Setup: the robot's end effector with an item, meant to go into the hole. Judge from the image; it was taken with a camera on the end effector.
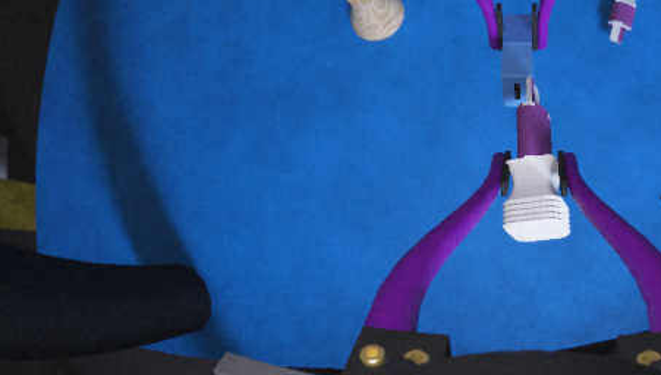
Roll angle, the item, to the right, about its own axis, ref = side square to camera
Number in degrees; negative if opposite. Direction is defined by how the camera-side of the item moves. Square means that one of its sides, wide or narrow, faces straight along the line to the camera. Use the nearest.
-15

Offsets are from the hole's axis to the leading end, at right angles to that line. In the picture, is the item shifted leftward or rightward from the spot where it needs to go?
It's shifted rightward.
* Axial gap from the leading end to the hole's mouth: 1.9 mm
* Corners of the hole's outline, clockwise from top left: (514, 83), (519, 83), (520, 99), (515, 99)

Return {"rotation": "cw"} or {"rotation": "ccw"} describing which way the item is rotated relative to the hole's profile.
{"rotation": "ccw"}

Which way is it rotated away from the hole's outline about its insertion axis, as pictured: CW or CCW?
CCW
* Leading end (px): (532, 83)

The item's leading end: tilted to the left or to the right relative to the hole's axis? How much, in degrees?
2° left

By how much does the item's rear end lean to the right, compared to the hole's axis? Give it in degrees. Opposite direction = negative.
2

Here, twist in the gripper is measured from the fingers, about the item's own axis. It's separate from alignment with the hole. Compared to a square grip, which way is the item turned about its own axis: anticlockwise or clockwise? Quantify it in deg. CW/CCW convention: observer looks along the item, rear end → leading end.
15° anticlockwise
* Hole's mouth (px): (517, 92)
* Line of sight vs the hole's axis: 55°

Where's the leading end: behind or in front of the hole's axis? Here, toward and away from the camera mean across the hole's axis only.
In front

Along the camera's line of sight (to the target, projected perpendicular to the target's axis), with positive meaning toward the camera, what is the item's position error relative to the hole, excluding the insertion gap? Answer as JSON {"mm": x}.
{"mm": 9.1}
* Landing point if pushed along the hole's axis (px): (532, 79)
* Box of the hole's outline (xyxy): [514, 83, 520, 99]
